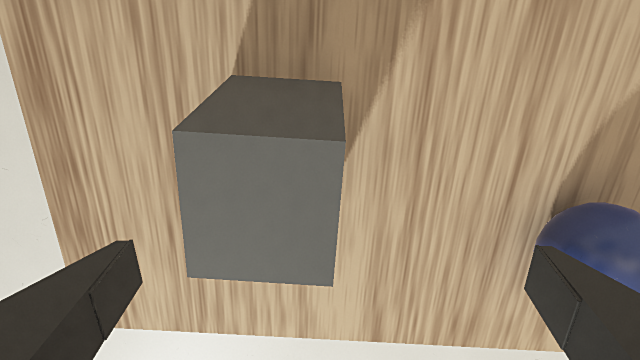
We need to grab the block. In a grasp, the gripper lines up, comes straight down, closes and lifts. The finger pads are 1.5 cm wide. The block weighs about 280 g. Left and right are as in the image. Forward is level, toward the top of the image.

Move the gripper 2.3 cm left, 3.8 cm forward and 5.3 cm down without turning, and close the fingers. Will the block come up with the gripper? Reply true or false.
false

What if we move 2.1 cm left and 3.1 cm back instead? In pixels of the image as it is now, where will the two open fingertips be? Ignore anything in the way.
(90, 340) and (437, 347)

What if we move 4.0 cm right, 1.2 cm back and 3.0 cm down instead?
(292, 238) and (602, 242)
